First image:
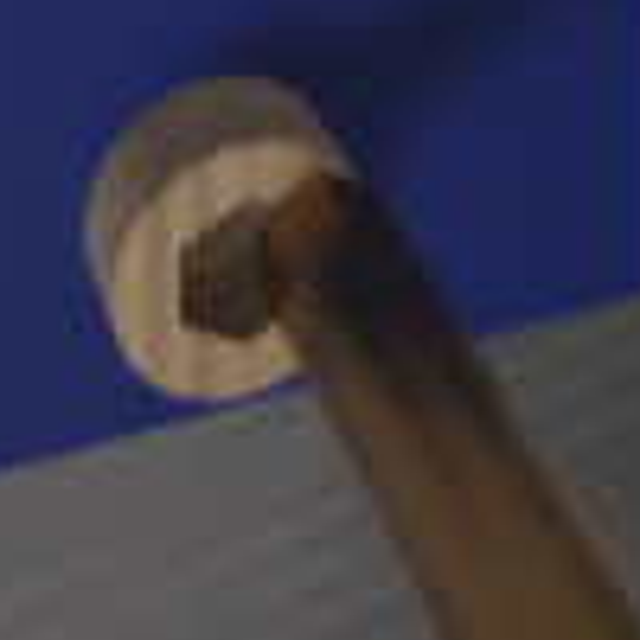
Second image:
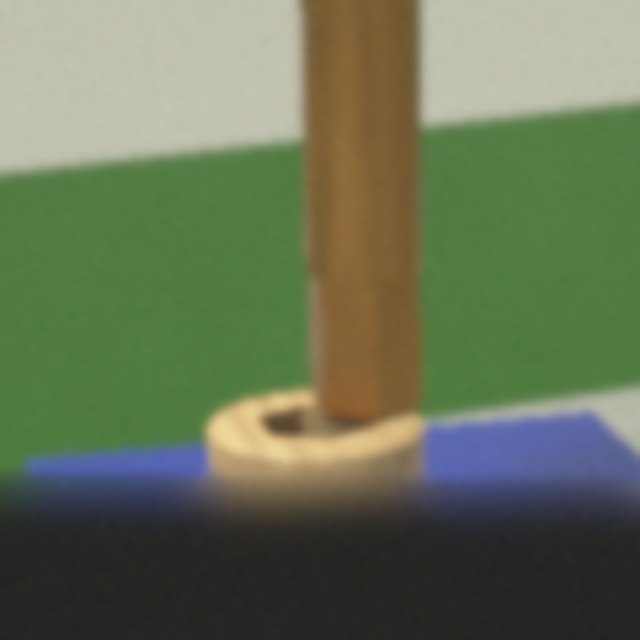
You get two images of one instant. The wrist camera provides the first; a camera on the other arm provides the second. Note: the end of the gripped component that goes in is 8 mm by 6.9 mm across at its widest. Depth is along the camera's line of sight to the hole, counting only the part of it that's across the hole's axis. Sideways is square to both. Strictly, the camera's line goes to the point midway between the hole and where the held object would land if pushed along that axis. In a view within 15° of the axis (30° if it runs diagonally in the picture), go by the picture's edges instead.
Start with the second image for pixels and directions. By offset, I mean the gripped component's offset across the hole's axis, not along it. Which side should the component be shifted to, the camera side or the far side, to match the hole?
The camera side, 2.2 mm.
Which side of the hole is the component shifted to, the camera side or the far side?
The far side, 2.2 mm.
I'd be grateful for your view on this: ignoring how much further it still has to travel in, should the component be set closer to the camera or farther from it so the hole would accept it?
closer
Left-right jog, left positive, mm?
3.5 mm
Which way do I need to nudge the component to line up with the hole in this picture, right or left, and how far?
Left, 3.5 mm
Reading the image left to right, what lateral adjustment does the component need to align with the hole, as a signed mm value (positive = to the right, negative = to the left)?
-3.5 mm
